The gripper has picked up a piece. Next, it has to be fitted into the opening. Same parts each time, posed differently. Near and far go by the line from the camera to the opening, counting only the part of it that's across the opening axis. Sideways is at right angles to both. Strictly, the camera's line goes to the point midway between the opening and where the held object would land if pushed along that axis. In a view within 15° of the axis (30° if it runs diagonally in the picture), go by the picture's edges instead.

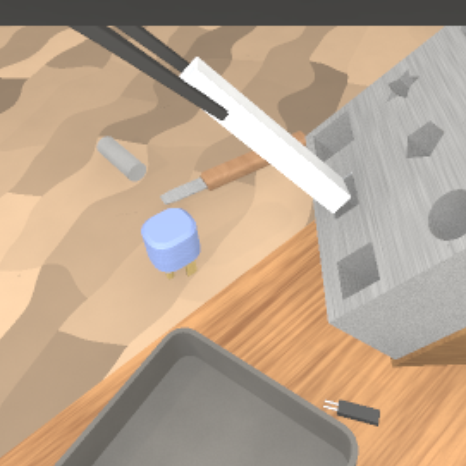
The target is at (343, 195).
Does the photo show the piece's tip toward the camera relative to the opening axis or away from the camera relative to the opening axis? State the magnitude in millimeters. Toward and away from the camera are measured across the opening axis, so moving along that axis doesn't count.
3.2 mm toward
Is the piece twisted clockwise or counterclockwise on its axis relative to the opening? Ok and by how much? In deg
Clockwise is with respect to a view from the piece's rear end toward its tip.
14° counterclockwise
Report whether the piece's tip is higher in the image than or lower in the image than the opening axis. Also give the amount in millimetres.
1.7 mm lower
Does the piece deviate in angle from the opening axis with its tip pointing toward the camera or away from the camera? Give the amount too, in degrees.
6° toward
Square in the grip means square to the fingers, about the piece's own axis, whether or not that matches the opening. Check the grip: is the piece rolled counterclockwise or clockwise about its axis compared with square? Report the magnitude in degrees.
0°
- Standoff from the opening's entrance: 4.8 mm

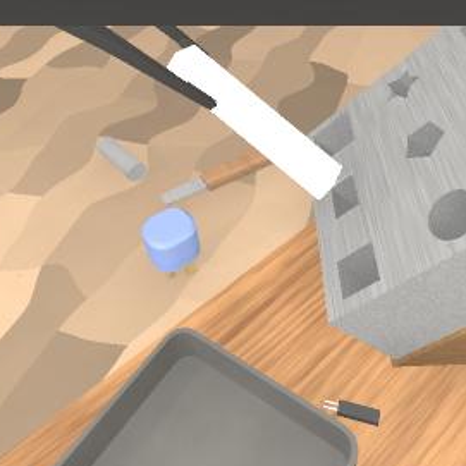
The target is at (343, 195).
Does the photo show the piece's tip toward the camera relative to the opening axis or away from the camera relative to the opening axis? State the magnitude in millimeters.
5.8 mm toward
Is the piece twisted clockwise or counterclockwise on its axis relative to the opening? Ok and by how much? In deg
0°
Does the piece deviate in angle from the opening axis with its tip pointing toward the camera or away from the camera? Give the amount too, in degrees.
28° toward
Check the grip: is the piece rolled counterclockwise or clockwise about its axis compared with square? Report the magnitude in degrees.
6° counterclockwise
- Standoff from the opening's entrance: 14.7 mm

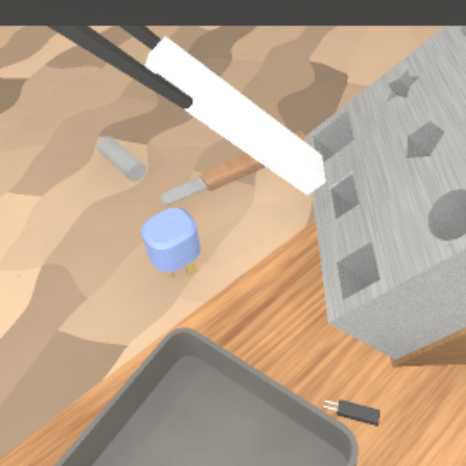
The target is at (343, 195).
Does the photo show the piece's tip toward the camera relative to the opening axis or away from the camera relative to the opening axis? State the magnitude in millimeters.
0.0 mm
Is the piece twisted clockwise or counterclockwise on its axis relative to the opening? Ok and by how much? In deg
0°
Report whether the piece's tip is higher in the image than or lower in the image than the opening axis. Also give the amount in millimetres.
0.0 mm
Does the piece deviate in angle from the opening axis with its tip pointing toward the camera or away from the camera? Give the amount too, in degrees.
0°
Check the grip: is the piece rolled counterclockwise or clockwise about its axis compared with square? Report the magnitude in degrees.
0°
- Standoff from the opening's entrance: 21.9 mm

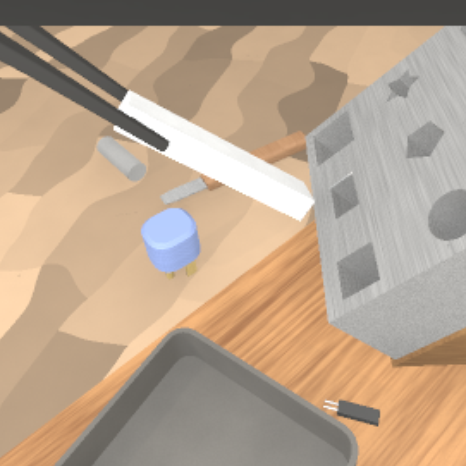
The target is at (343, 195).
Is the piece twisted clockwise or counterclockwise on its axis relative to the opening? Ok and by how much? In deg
18° counterclockwise
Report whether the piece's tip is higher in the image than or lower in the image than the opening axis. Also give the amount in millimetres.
14.7 mm lower
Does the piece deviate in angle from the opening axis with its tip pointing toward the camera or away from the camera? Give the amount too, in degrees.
4° toward
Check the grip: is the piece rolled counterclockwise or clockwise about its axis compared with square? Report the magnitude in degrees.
2° counterclockwise
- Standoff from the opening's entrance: 20.0 mm

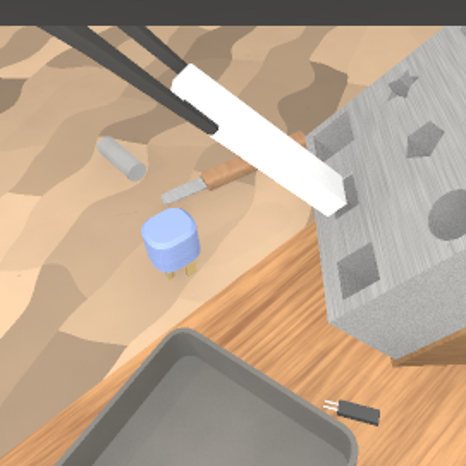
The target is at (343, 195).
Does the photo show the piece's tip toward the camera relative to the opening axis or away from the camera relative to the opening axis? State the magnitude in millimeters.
5.2 mm toward
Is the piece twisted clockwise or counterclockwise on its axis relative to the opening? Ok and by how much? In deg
0°
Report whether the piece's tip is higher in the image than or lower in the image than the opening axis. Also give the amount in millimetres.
2.9 mm lower
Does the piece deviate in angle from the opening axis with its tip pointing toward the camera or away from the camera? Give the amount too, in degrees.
0°
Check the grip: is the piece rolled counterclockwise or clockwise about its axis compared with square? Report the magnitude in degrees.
0°
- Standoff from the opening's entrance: 7.6 mm

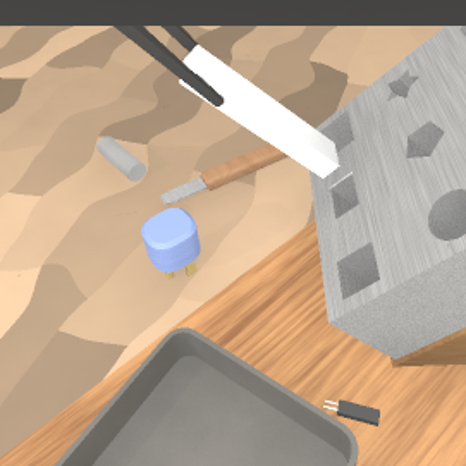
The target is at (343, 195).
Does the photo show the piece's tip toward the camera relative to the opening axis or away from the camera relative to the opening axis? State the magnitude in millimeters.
29.5 mm away
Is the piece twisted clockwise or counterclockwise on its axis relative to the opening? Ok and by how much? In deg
0°
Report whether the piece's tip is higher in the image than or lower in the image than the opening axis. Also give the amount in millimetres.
10.8 mm higher
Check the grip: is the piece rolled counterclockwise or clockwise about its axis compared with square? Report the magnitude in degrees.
0°
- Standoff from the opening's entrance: 0.5 mm

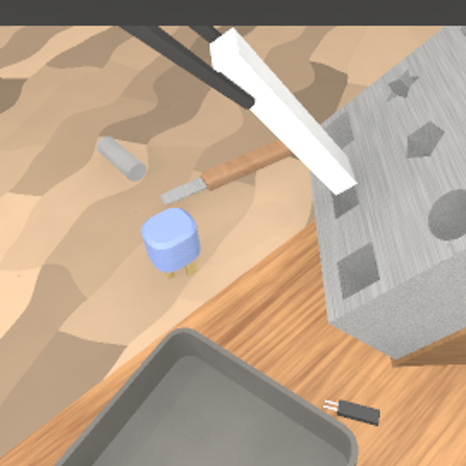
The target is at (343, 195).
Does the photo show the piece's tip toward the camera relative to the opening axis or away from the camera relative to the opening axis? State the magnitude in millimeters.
0.5 mm toward
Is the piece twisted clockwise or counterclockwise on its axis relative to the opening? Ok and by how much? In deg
3° counterclockwise
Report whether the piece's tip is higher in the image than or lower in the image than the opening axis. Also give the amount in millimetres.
7.9 mm higher
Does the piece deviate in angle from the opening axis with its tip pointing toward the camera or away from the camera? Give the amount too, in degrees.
12° away
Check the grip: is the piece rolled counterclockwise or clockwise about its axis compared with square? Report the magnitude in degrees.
5° counterclockwise
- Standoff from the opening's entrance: 8.6 mm
